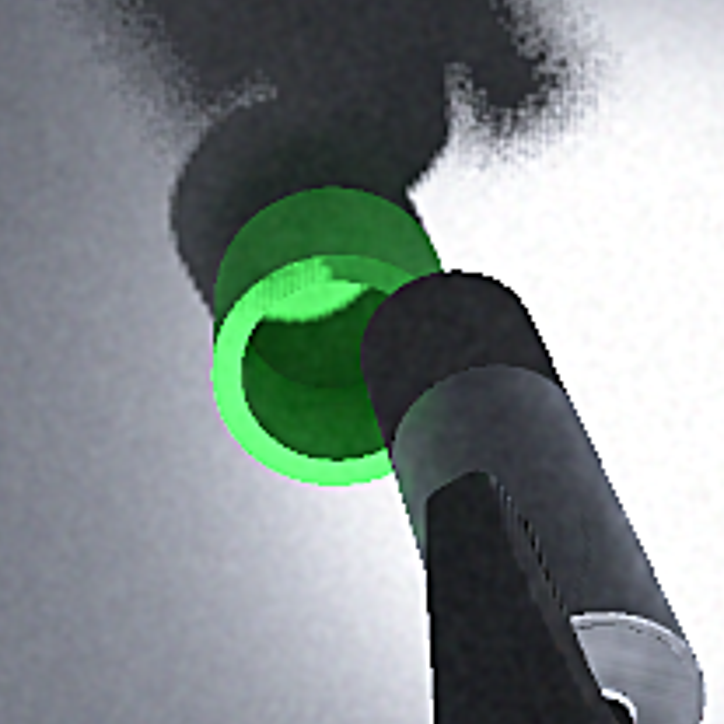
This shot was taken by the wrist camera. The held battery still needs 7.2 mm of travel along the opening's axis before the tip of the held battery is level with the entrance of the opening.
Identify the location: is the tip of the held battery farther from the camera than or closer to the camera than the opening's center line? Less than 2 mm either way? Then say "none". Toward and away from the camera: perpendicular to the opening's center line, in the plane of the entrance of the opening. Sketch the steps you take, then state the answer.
Leading end at x=447, y=347, opening at x=337, y=373
Gap along the axis ≈ 7.2 mm
Pushed straight in, it lands at x=440, y=316
Its miss has a component of 40.0 px closer to the camera
Scale that way ≈ 10.94 px/mm
Offset = 40.0 / 10.94 = 3.7 mm
=> Closer
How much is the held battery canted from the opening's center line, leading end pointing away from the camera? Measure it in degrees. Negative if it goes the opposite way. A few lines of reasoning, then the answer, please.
If it were straight, the held battery would be seen about 22° from end-on
It's seen about 29° from end-on
Its back end leans 29 - 22 = 7° farther from the camera, so its leading end points closer to the camera
=> -7
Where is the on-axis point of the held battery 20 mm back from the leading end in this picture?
x=495, y=470
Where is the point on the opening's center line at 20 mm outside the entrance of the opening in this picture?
x=346, y=470
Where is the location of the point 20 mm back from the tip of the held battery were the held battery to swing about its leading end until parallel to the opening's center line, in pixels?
x=469, y=448
